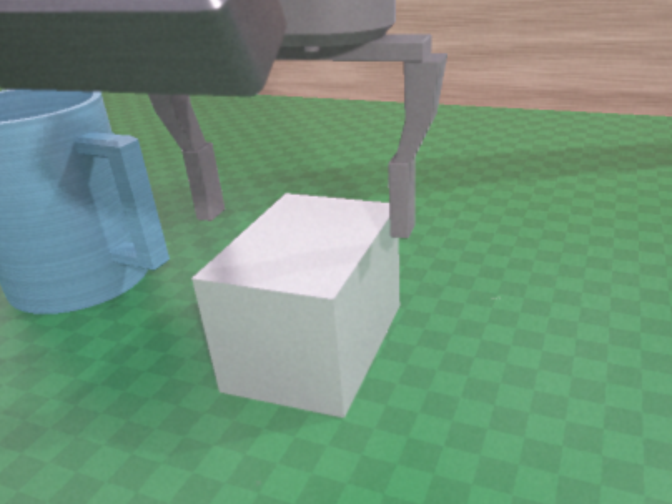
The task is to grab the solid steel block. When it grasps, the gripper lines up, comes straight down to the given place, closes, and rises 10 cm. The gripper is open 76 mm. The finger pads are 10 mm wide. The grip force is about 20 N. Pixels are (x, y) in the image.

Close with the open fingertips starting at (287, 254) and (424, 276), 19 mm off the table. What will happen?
It slips out as the fingers close.
